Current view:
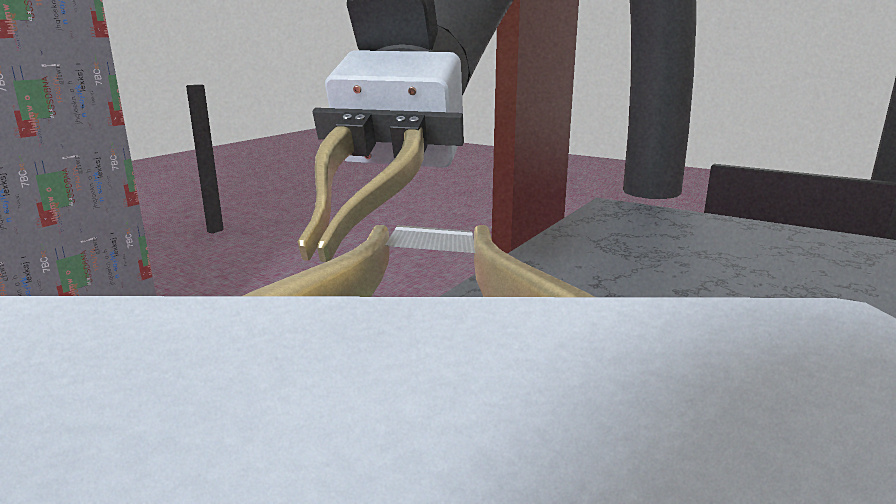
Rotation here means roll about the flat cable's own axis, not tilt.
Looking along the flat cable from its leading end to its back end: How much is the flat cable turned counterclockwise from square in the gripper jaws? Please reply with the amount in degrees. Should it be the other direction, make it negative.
4
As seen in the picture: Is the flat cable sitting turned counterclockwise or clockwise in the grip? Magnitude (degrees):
4° clockwise
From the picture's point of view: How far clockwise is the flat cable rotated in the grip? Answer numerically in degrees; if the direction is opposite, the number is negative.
4
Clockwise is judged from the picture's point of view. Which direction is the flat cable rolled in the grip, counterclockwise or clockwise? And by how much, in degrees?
4° clockwise
